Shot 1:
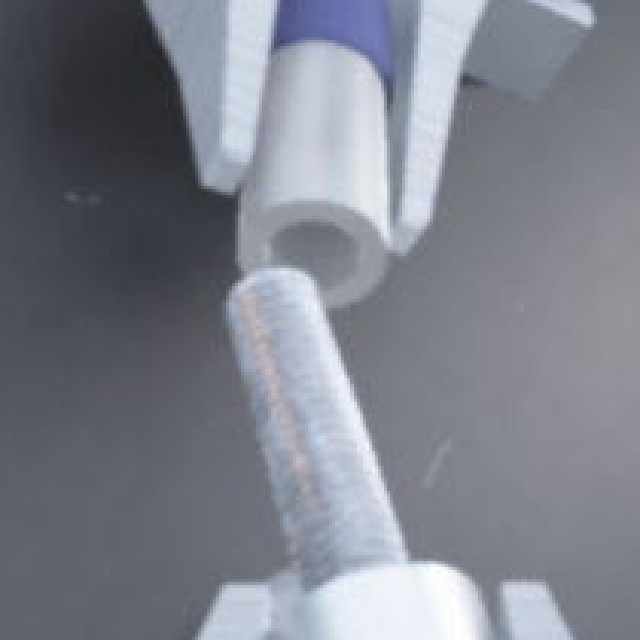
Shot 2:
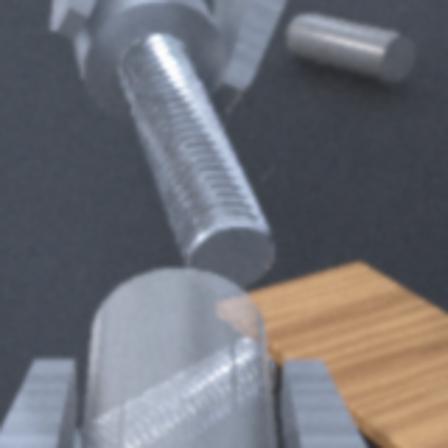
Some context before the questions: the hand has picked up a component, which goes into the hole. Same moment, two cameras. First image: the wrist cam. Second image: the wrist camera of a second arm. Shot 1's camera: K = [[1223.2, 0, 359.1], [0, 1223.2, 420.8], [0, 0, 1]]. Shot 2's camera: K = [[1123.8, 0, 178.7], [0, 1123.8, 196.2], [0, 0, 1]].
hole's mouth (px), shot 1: (313, 256)
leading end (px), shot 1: (271, 301)
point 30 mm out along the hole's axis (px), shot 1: (309, 433)
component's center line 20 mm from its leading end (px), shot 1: (308, 423)
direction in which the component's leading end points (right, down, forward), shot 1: [-0.26, -0.76, 0.60]
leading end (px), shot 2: (231, 259)
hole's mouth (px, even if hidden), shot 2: (179, 339)
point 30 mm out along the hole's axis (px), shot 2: (179, 202)
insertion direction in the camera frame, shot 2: [0.00, 0.53, -0.85]
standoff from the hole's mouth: 13.0 mm
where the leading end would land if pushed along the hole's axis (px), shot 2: (235, 324)
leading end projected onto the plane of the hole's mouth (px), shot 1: (274, 230)
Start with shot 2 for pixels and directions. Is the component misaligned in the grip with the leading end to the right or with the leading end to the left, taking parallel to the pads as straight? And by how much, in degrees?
15° right
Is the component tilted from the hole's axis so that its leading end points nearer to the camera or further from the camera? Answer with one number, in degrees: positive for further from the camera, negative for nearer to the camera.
7
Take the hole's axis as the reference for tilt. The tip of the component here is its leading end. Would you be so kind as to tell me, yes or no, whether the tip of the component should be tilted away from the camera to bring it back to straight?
No
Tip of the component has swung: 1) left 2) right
2
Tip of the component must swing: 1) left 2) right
1
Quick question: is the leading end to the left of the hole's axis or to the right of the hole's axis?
right
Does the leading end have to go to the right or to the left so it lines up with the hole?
left
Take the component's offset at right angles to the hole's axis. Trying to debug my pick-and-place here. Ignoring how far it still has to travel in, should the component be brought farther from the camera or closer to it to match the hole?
Farther
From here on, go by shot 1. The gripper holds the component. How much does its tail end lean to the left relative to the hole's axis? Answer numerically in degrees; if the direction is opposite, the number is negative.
-14
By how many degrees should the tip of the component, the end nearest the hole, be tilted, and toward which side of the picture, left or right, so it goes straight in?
14° to the right
